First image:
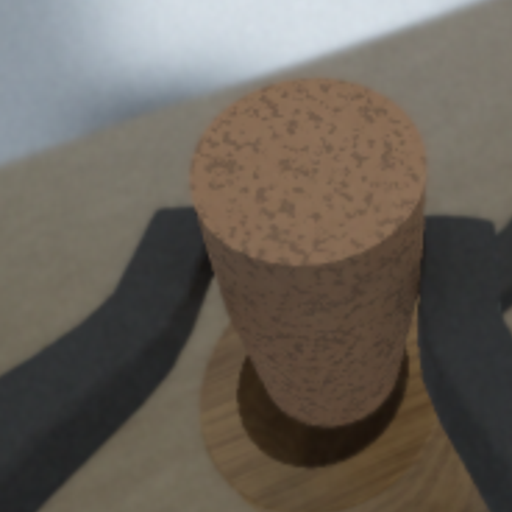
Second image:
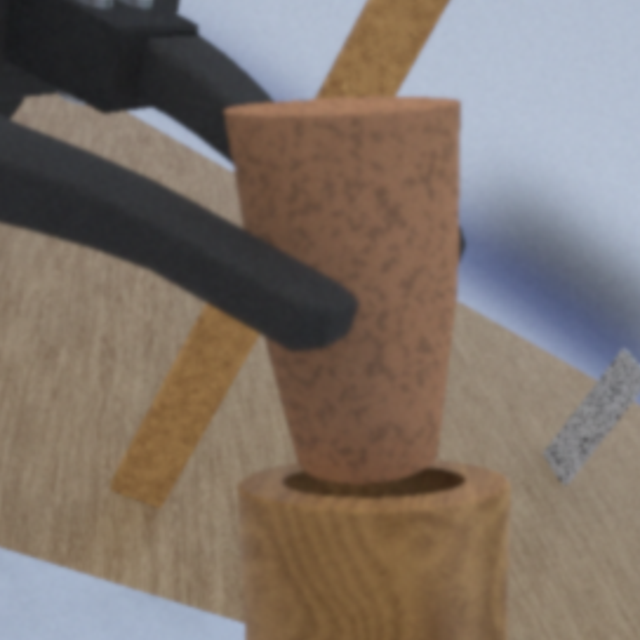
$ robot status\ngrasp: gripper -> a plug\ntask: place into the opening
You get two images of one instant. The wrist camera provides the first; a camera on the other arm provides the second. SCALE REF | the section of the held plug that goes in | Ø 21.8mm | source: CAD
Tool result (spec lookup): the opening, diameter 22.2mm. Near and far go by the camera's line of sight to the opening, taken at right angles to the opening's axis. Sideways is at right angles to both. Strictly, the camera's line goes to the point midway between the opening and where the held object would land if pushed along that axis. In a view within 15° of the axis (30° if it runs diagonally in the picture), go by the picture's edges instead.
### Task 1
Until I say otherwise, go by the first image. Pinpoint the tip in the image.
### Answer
(330, 360)

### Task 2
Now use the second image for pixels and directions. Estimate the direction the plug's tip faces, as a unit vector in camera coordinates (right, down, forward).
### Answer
[0.03, 0.87, 0.48]

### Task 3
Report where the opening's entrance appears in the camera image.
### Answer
(374, 479)

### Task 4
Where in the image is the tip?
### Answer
(367, 453)

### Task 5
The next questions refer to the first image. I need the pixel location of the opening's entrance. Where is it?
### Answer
(321, 377)

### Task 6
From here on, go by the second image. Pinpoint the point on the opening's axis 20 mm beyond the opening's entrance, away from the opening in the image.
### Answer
(371, 308)

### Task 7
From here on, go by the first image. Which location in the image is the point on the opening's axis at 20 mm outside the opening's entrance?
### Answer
(266, 298)

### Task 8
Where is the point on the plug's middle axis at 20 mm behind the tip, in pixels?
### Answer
(319, 265)

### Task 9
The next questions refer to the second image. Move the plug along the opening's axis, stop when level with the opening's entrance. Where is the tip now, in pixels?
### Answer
(368, 482)

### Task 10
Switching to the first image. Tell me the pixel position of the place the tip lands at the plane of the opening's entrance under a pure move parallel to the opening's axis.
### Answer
(339, 373)

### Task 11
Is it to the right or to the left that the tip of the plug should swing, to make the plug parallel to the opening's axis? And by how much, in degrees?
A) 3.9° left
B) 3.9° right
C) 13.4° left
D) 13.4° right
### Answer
D

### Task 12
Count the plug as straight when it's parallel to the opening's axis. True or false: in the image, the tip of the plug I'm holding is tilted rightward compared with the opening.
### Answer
False

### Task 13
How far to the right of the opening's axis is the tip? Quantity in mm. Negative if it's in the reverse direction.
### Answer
2.0

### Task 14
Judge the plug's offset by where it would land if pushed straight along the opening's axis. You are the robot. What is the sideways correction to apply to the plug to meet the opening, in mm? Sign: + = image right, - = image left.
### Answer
-2.0 mm

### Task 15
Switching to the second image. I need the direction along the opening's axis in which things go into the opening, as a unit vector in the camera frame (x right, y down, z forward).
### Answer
[0.00, 0.97, 0.25]

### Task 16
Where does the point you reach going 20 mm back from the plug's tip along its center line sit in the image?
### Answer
(355, 280)

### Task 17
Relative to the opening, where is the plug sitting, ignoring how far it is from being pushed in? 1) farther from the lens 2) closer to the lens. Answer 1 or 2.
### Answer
2

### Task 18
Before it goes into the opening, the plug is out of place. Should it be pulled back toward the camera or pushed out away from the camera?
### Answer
Pushed out
